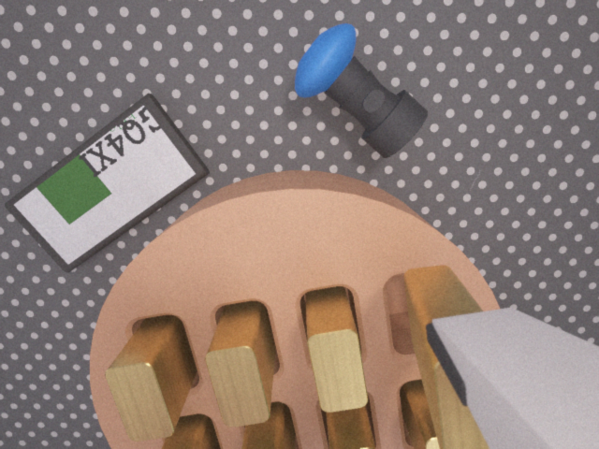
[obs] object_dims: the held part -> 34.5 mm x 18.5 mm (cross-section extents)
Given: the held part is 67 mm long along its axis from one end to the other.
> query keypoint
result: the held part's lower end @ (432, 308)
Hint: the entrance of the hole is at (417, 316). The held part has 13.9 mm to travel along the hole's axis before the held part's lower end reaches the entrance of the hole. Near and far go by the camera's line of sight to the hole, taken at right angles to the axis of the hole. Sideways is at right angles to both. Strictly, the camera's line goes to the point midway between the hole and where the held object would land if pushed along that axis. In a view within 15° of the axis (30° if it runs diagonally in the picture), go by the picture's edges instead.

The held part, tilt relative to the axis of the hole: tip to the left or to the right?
right
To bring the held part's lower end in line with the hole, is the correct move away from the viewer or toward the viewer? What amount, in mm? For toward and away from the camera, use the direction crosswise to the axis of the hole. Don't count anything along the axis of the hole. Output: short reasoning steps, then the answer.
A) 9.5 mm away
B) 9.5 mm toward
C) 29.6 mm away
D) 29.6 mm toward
Tip at (432, 308), hole at (417, 316)
Gap along the axis ≈ 13.9 mm
Pushed straight in, it lands at (421, 292)
Its miss has a component of 19.5 px toward the viewer
Scale that way ≈ 2.05 px/mm
Offset = 19.5 / 2.05 = 9.5 mm
=> A
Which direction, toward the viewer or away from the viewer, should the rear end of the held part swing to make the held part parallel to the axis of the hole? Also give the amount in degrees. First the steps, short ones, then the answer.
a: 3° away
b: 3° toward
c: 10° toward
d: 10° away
Tip at (432, 308)
10 mm back along its center line: (436, 319)
If it were straight, that would be at (441, 321)
The difference has a component of 4.1 px toward the viewer
At about 2.37 px/mm, that's 4.1 / 2.37 = 1.7 mm
Its rear end leans asin(1.7 / 10) = 10° that way, so its tip points away from the viewer
=> d
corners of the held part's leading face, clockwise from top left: (402, 269), (451, 263), (461, 347), (413, 350)
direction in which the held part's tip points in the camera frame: [0.16, -0.18, 0.97]
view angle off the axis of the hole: 34°
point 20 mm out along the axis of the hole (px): (433, 343)
